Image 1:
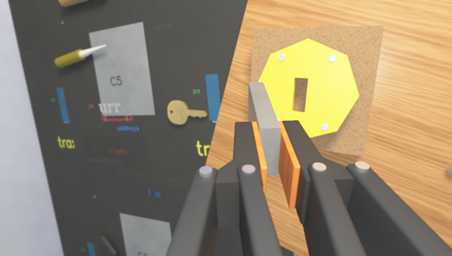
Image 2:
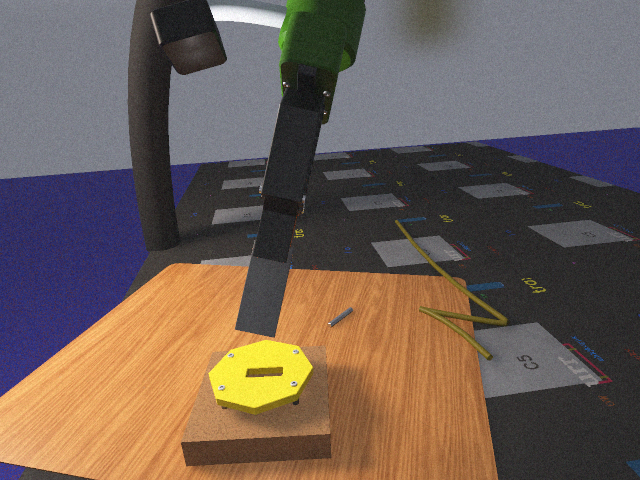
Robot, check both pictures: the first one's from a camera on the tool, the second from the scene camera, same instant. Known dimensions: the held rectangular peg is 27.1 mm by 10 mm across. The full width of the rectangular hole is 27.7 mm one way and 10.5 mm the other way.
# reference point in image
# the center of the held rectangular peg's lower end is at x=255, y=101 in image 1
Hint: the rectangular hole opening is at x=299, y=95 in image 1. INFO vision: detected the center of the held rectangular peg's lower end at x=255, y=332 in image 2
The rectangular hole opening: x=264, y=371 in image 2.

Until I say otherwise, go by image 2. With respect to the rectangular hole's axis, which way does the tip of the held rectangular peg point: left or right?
Left

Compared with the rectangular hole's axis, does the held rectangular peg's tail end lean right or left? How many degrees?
20 degrees right

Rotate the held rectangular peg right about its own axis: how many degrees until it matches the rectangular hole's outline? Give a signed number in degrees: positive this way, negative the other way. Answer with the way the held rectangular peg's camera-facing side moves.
0

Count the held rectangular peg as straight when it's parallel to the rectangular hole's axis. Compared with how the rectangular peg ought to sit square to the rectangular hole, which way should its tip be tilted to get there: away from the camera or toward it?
Away from the camera

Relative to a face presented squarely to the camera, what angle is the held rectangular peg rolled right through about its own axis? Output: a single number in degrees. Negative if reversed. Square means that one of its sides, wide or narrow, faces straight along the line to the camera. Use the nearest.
-4

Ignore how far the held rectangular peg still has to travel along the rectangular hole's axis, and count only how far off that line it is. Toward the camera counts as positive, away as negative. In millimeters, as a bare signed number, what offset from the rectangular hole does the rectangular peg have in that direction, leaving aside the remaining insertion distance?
20.0

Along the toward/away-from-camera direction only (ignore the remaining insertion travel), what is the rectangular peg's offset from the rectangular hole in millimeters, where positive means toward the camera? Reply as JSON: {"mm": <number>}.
{"mm": 20.0}

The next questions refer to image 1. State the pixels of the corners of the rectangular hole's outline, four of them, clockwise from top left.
x=294, y=77, x=308, y=78, x=304, y=113, x=291, y=112

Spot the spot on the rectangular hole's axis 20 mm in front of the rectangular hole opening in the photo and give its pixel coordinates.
x=294, y=98

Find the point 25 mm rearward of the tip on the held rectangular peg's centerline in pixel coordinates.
x=260, y=118

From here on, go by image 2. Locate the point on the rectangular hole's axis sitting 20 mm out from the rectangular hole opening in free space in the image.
x=261, y=349

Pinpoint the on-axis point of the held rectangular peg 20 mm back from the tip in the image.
x=261, y=303

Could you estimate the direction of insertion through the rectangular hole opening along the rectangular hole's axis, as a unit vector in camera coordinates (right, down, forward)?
[0.06, 0.93, 0.37]

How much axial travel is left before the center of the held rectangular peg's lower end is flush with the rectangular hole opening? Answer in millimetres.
48.2 mm

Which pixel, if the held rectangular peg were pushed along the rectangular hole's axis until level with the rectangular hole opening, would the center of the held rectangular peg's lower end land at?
x=262, y=390

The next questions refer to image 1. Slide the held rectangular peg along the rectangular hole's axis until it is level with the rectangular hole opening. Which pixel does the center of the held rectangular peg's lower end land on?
x=274, y=94

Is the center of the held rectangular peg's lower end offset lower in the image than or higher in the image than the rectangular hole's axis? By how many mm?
0.1 mm higher

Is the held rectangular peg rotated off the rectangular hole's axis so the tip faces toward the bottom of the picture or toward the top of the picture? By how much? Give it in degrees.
16 degrees up

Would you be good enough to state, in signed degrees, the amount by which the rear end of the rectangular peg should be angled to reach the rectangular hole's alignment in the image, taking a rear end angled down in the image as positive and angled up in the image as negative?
-16°
